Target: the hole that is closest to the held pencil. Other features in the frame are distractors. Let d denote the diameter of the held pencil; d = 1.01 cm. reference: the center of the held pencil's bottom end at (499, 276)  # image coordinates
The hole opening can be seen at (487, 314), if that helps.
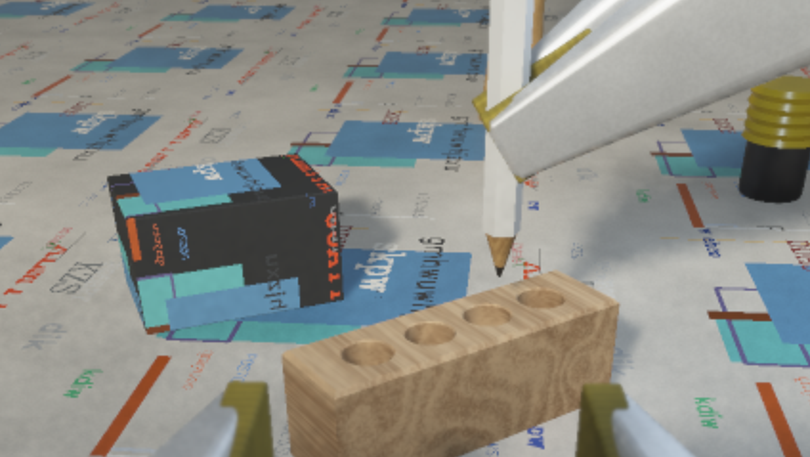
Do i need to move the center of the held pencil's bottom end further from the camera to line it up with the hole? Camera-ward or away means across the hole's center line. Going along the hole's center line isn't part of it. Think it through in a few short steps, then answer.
Lower end at (499, 276), hole at (487, 314)
Gap along the axis ≈ 9.8 mm
Pushed straight in, it lands at (497, 309)
Its miss has a component of 5.9 px further from the camera
Scale that way ≈ 1.6 px/mm
Offset = 5.9 / 1.6 = 3.7 mm
=> No
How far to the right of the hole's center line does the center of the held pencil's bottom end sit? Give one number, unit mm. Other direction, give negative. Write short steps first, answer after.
Lower end at (499, 276), hole at (487, 314)
Gap along the axis ≈ 9.8 mm
Pushed straight in, it lands at (497, 309)
Its miss has a component of 10.4 px to the right
Scale that way ≈ 3.64 px/mm
Offset = 10.4 / 3.64 = 2.9 mm
=> 2.9
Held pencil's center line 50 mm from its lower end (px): (508, 85)
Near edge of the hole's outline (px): (486, 325)
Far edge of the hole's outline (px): (487, 304)
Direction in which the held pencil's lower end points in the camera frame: [0.00, 0.83, 0.56]
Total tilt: 1°
